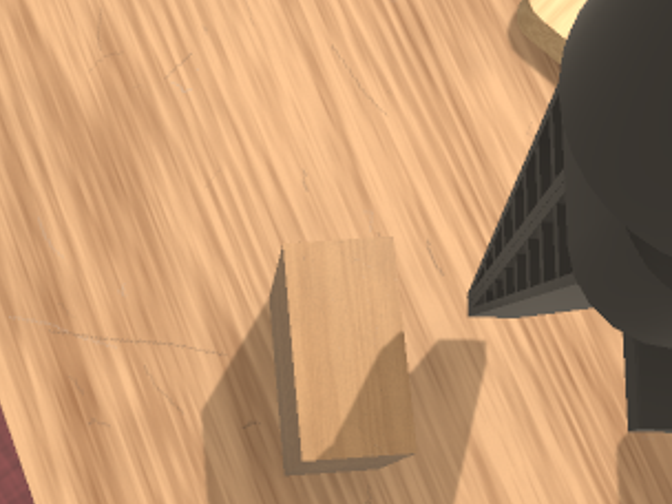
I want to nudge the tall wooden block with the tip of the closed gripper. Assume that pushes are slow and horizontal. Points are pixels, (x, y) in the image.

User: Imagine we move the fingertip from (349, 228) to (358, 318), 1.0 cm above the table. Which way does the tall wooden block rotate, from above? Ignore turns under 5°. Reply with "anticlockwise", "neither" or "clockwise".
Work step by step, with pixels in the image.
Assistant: In the image, it goes mostly down.
The center of mass is at (334, 365). Projected to the push's height, it's at (326, 377).
The push's line passes right of the center of mass.
Pushing down, right of the center of mass, turns it clockwise.
Answer: clockwise
